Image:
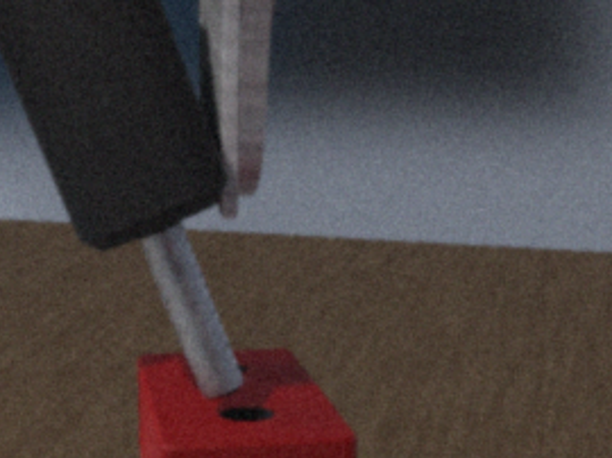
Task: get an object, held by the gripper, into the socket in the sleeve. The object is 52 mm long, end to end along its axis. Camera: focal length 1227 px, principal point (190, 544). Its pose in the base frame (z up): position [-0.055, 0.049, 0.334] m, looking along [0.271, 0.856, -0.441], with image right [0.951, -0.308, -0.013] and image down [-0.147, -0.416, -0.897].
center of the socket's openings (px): (234, 390)
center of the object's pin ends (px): (216, 377)
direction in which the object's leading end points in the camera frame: [0.37, 0.88, 0.31]
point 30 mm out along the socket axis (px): (232, 97)
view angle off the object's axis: 79°
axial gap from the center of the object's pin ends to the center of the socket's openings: 1 mm
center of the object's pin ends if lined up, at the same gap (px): (234, 376)
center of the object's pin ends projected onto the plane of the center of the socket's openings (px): (216, 390)
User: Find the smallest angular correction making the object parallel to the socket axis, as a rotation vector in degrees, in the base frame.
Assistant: [9, 19, -1]
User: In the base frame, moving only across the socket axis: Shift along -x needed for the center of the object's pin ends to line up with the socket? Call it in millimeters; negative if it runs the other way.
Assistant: -2
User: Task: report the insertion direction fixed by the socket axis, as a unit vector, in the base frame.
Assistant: [-0.02, -0.07, -1.00]
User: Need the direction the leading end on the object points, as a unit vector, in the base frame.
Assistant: [0.31, -0.22, -0.93]
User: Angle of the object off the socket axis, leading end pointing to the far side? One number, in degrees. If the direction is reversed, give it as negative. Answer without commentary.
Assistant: -2
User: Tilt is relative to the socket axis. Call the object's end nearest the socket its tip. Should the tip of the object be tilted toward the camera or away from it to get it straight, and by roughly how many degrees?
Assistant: Away from the camera, 2°
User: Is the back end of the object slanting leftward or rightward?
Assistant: It slants leftward.
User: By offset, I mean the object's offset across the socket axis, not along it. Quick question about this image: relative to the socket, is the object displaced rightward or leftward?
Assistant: It's displaced leftward.
